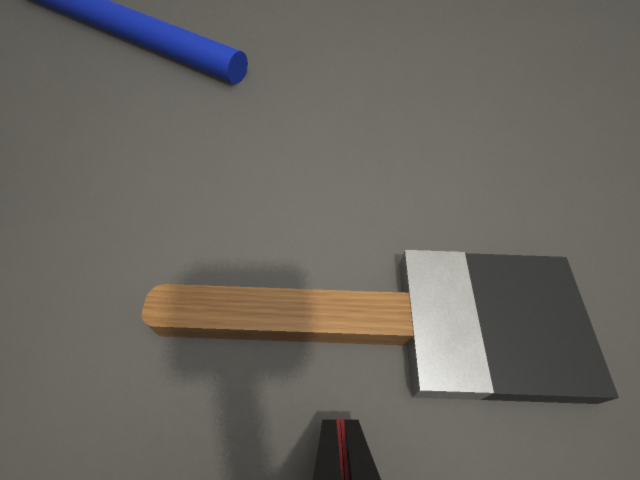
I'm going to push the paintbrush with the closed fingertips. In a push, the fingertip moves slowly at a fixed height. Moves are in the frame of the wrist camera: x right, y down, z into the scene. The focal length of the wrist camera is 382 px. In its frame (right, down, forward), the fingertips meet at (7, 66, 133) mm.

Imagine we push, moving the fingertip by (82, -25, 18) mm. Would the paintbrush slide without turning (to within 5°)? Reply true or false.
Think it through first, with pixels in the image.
The push goes from (339, 429) to (543, 343).
In the image, it goes mostly right.
The center of mass is at (418, 319).
The push's line passes below the center of mass.
Pushing right, below the center of mass, turns it counterclockwise.
Answer: false
